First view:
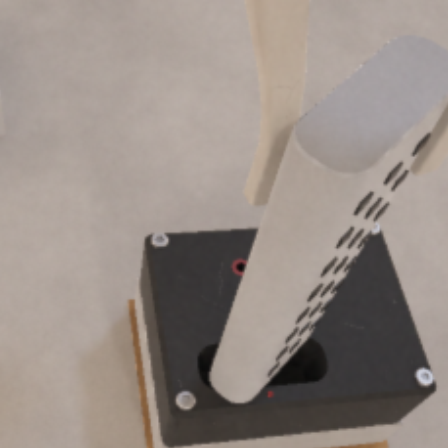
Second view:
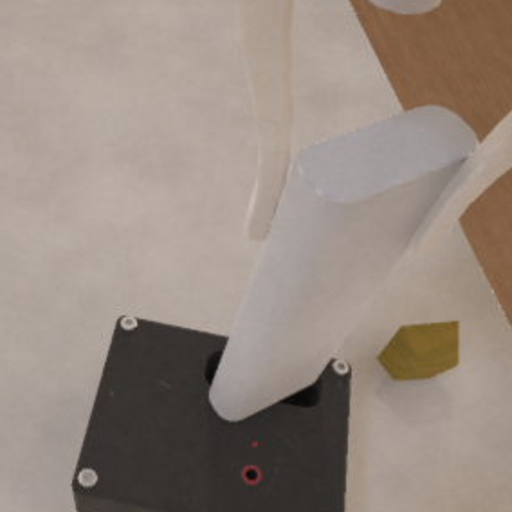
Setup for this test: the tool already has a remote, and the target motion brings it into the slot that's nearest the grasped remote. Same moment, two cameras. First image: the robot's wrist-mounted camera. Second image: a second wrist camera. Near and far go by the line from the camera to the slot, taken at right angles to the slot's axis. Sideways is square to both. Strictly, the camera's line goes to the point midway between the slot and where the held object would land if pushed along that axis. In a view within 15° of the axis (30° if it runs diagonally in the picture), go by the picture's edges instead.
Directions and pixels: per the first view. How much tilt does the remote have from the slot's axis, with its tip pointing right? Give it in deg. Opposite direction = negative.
1

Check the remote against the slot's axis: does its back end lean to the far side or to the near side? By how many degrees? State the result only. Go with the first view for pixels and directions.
1° to the near side

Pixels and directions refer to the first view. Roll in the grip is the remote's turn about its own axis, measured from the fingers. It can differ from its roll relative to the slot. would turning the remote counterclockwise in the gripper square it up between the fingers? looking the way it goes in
no

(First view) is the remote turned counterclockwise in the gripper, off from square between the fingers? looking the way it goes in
yes

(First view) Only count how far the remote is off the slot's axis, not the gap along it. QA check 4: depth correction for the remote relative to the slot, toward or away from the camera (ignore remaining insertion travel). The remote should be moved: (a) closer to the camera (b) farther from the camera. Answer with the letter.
a

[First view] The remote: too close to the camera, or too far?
Too far

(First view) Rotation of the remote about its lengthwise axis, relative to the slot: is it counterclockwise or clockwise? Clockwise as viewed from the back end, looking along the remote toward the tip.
counterclockwise
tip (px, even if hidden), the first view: (262, 350)
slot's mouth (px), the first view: (263, 363)
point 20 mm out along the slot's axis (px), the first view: (276, 337)
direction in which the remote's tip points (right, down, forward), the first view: [-0.07, 0.47, 0.88]
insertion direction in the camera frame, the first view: [-0.09, 0.47, 0.88]
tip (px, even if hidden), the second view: (264, 383)
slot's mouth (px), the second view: (263, 378)
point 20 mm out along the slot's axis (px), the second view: (276, 353)
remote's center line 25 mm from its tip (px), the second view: (281, 352)
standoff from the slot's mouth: 2 mm
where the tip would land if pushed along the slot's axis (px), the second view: (262, 386)
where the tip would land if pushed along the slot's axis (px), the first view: (260, 353)

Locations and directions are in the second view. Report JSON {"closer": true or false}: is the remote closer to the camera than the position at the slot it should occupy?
{"closer": true}

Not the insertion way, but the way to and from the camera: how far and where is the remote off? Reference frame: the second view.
3 mm too close to the camera
